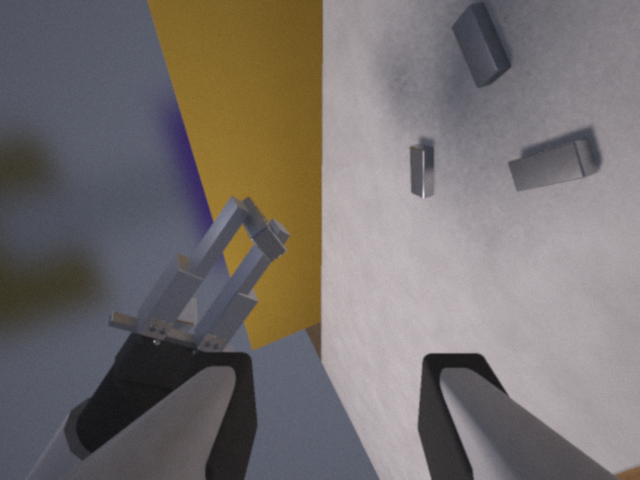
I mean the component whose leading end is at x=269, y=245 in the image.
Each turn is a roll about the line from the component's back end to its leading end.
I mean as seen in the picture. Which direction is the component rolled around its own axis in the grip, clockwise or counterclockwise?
Clockwise
